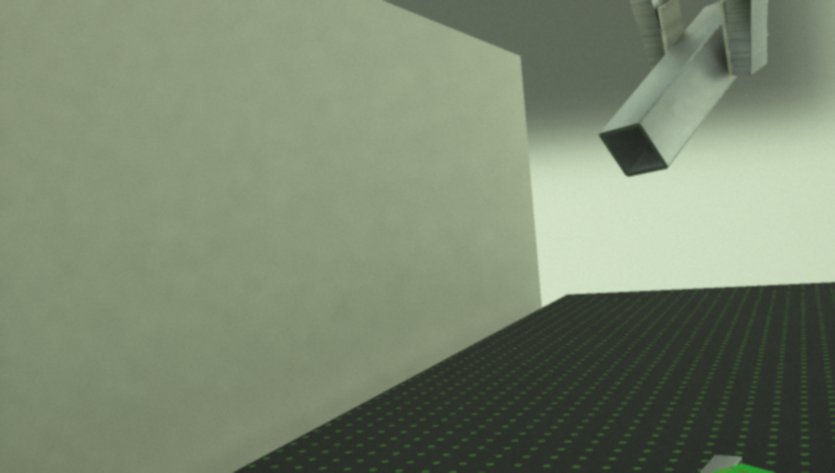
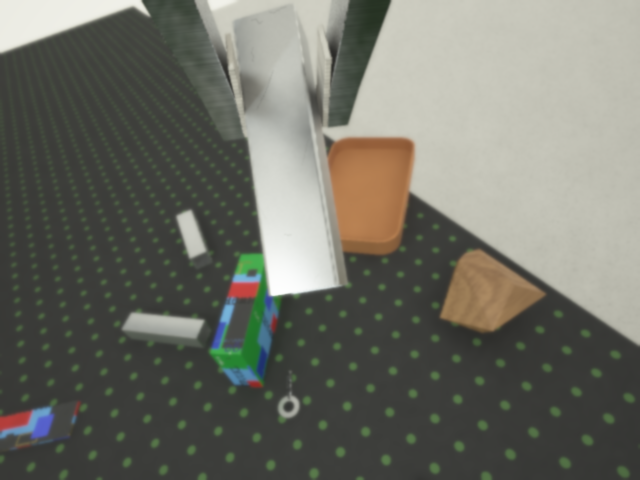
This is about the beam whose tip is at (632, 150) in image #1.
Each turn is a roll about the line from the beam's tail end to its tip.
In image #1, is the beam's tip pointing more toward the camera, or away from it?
Toward
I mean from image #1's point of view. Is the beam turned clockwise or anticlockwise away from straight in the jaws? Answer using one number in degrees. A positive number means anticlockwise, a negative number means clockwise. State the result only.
15
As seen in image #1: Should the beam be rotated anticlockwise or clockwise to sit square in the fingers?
Clockwise
